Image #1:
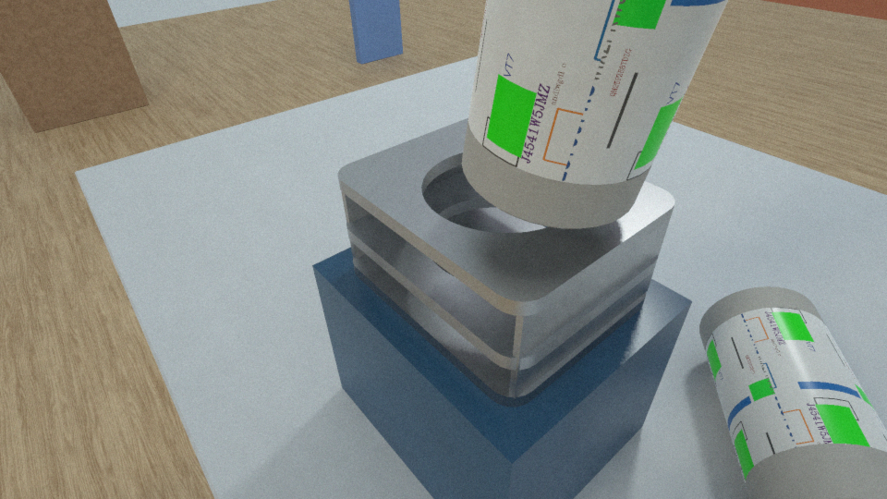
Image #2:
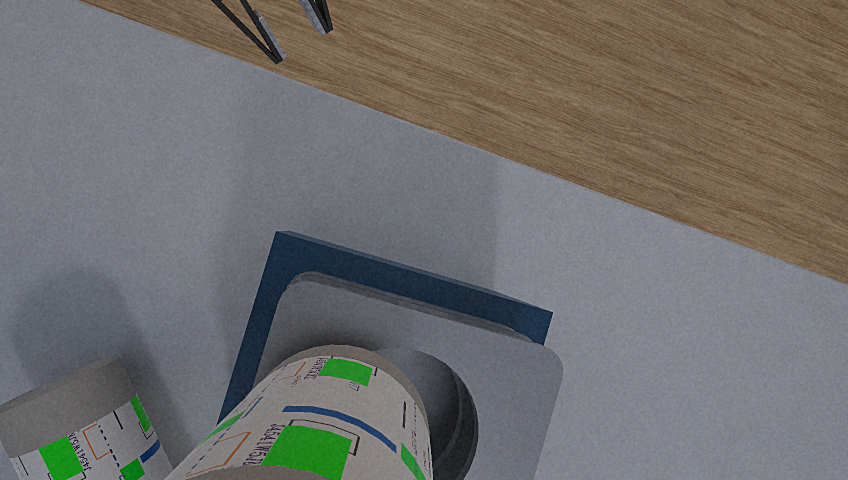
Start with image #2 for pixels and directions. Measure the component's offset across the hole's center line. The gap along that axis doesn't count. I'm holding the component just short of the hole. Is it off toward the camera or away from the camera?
It's off toward the camera.

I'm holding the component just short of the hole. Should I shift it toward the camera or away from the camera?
I should shift it away from the camera.

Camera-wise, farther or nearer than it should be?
Nearer

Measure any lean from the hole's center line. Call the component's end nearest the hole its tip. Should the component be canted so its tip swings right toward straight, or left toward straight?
Left

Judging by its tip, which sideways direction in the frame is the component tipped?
Right

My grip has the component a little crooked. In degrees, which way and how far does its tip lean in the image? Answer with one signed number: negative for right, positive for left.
-9°

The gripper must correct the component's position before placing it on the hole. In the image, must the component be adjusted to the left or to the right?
To the right
